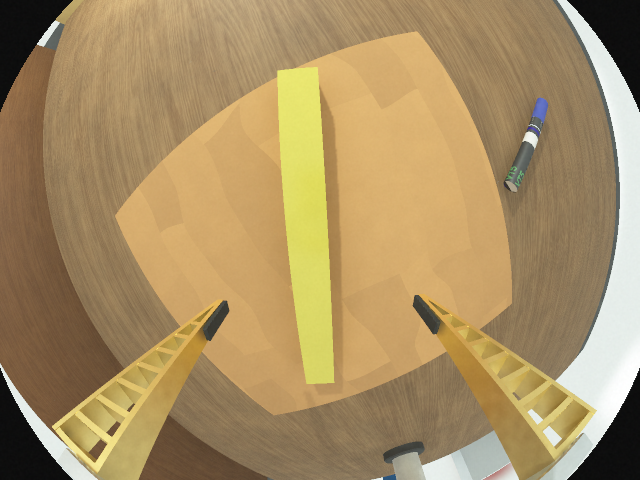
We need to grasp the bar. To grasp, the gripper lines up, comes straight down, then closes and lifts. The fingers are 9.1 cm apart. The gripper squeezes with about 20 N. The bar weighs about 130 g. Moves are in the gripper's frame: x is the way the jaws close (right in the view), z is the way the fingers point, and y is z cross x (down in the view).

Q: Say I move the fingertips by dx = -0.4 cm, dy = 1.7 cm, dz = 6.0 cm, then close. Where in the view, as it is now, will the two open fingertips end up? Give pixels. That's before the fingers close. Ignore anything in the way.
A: (256, 284) and (375, 281)

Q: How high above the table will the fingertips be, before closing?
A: 0.8 cm

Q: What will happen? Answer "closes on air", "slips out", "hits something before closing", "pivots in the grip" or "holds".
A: holds

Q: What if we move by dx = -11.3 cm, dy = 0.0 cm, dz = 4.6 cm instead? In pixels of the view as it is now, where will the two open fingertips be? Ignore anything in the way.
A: (139, 267) and (224, 270)

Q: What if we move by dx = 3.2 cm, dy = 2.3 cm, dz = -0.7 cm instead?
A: (294, 353) and (459, 334)
